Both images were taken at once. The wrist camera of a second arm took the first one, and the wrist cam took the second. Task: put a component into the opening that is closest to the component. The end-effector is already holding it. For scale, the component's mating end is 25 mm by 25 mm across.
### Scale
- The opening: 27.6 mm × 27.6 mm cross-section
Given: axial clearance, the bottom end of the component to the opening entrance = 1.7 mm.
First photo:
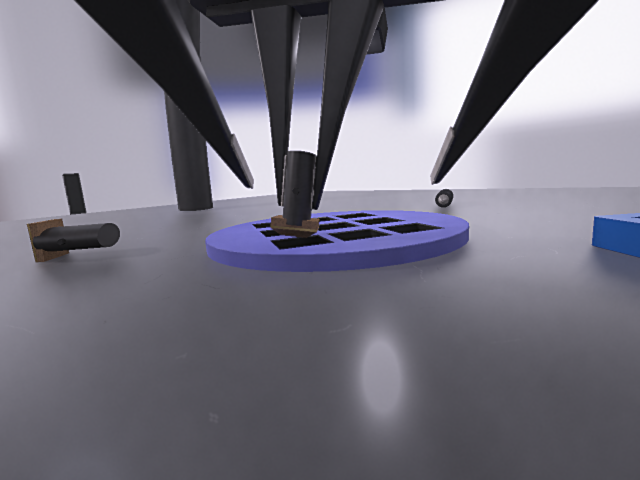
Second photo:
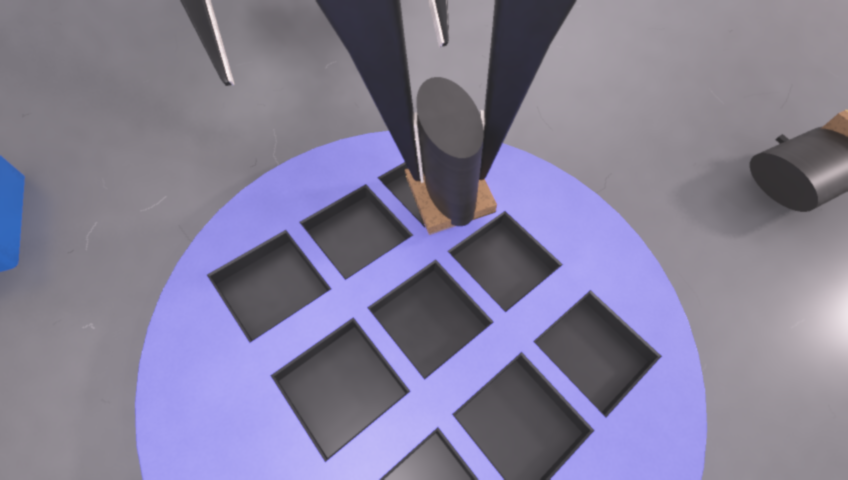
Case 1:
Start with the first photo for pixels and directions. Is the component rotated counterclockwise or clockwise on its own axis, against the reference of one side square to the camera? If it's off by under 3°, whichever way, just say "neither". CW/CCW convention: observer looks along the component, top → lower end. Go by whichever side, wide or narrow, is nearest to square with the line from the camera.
Clockwise
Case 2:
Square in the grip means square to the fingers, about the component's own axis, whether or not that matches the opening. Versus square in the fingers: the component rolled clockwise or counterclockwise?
Counterclockwise
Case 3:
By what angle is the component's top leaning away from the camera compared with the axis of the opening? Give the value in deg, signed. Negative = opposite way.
+3
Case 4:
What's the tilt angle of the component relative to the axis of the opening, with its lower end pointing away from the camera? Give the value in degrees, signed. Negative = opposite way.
-3
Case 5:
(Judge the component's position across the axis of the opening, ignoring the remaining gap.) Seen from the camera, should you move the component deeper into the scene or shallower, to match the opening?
Shallower
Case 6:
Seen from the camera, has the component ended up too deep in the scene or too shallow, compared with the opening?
Too deep
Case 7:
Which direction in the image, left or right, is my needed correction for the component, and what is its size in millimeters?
Right, 2.6 mm
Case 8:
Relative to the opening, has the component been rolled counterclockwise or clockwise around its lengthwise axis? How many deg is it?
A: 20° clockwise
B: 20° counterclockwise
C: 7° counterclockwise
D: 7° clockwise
A
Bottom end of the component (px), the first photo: (295, 235)
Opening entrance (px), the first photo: (300, 241)
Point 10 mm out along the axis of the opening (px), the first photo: (299, 223)
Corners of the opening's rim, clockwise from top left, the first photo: (270, 240), (317, 234), (333, 242), (280, 249)
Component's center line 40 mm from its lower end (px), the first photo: (301, 164)
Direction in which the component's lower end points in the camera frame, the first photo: [-0.09, 0.99, 0.13]
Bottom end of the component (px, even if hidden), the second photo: (450, 201)
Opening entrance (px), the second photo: (429, 183)
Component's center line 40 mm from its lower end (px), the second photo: (449, 128)
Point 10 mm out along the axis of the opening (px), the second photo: (431, 166)
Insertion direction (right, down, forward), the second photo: [-0.06, 0.51, 0.86]
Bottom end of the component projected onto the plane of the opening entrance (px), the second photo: (449, 203)
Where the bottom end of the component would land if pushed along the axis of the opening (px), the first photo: (295, 238)
